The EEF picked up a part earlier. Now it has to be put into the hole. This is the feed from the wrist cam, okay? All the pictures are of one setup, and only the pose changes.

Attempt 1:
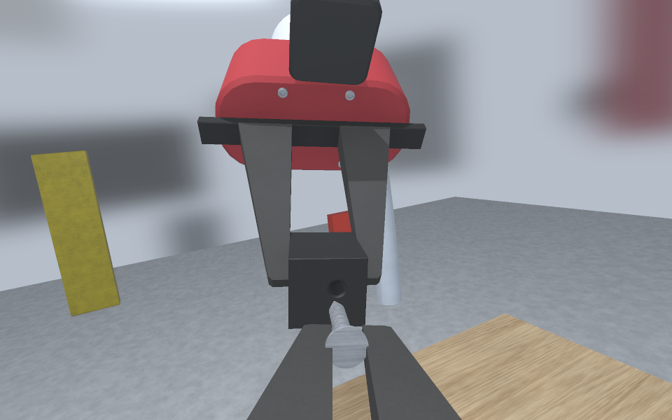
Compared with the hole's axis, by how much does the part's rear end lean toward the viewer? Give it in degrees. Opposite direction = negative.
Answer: 3.9

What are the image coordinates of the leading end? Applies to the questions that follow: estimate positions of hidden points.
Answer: (334, 301)

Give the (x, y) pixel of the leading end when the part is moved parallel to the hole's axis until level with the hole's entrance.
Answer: (331, 290)

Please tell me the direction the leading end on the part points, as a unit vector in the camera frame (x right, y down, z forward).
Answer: [-0.11, -0.13, 0.99]

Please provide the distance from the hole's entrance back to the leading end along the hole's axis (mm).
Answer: 8.5 mm

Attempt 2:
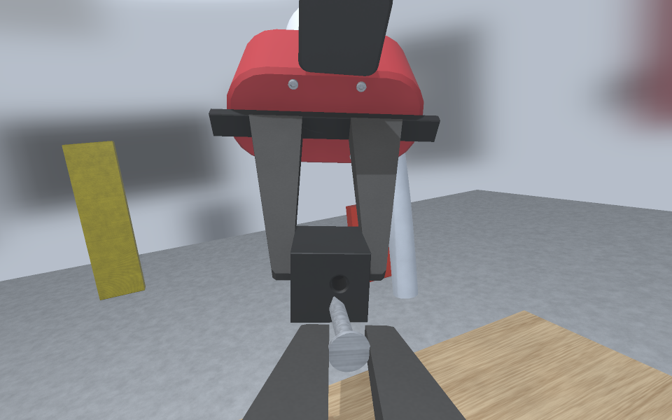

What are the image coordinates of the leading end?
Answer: (334, 297)

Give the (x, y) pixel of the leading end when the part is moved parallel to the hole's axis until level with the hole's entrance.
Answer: (332, 285)

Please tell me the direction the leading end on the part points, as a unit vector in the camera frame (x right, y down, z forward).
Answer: [-0.13, -0.22, 0.97]

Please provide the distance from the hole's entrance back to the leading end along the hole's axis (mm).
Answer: 8.1 mm

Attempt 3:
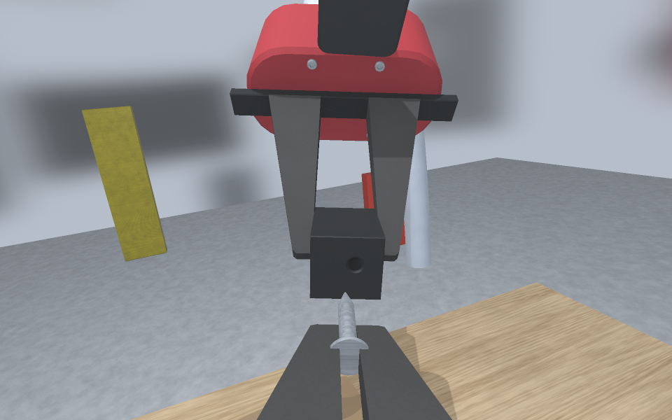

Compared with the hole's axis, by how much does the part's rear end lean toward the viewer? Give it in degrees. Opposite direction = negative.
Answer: 0.0

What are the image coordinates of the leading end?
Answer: (345, 293)

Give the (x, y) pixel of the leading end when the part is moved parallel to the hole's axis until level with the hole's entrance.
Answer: (343, 264)

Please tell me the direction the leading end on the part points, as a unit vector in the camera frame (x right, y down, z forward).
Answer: [-0.01, -0.31, 0.95]

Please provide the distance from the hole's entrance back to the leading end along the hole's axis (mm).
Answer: 18.1 mm

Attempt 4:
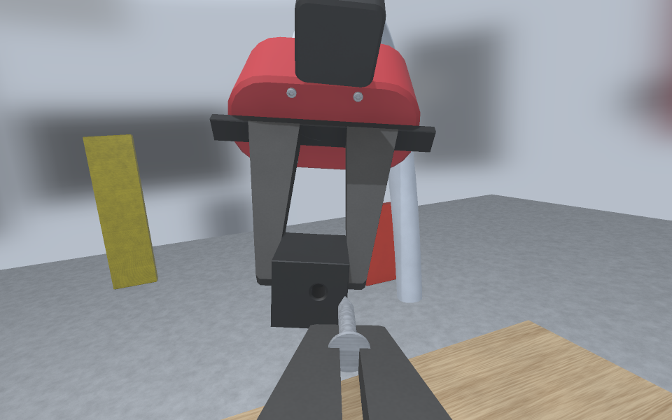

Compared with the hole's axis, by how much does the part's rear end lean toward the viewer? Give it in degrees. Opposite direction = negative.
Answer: 0.0

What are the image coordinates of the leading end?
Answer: (345, 297)

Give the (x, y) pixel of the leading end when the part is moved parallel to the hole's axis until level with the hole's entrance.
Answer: (343, 281)

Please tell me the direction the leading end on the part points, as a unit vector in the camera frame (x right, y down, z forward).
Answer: [-0.01, -0.22, 0.97]

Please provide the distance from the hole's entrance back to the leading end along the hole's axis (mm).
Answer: 11.4 mm

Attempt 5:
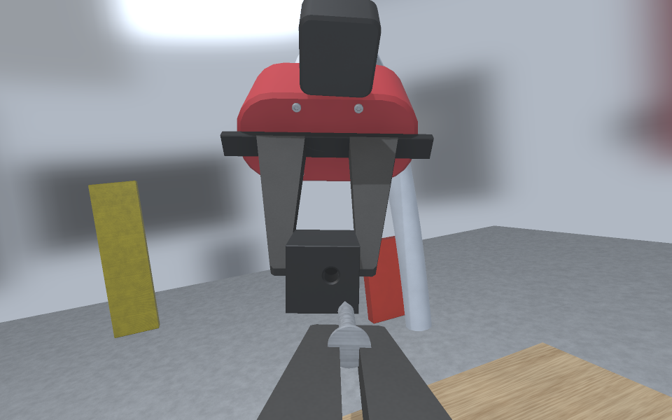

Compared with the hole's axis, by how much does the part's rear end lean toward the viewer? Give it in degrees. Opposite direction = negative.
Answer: 0.0

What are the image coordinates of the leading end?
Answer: (344, 302)

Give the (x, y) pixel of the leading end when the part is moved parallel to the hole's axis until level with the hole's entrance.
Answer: (343, 284)

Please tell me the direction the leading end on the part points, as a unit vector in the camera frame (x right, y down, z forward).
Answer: [-0.01, -0.12, 0.99]

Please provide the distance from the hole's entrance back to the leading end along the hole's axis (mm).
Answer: 15.9 mm

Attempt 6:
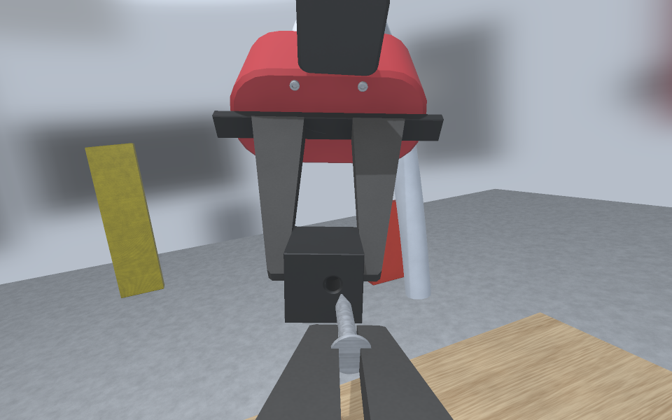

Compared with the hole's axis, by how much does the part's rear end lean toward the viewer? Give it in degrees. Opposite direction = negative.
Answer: -3.2

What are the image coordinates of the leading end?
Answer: (341, 295)

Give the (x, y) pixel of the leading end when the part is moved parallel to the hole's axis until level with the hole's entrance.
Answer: (340, 283)

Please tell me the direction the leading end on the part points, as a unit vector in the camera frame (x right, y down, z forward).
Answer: [-0.06, -0.27, 0.96]

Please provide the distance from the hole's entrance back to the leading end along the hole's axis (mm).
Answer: 8.1 mm

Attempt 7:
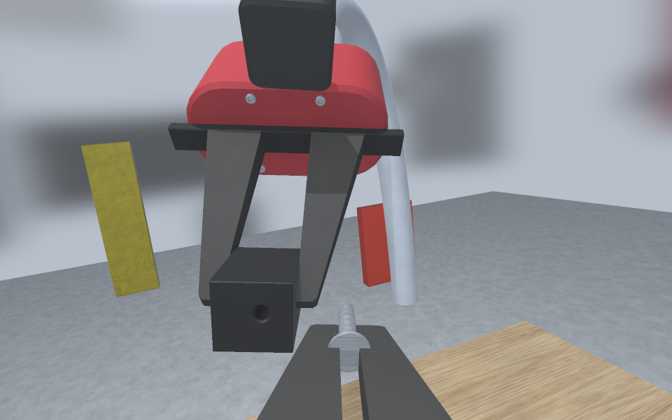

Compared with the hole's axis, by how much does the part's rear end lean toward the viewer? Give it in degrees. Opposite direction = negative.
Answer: 0.0

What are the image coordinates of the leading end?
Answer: (345, 297)

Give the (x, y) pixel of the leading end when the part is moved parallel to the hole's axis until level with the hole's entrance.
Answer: (344, 293)

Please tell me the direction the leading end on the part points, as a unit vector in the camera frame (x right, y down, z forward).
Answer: [-0.01, -0.22, 0.98]

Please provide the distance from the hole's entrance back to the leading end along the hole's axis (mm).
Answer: 2.8 mm

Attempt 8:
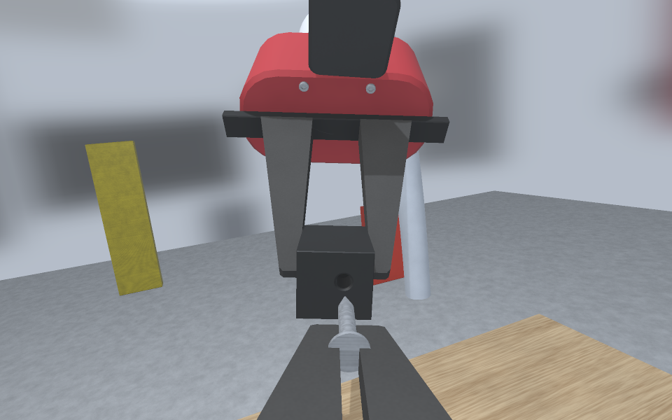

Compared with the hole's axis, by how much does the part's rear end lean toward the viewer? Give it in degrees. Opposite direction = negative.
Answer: 0.0

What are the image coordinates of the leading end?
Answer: (345, 297)

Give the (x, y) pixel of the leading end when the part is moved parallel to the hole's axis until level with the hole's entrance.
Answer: (343, 281)

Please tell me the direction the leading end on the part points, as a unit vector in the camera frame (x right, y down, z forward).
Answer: [-0.01, -0.22, 0.98]

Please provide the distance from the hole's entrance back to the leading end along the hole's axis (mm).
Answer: 11.0 mm
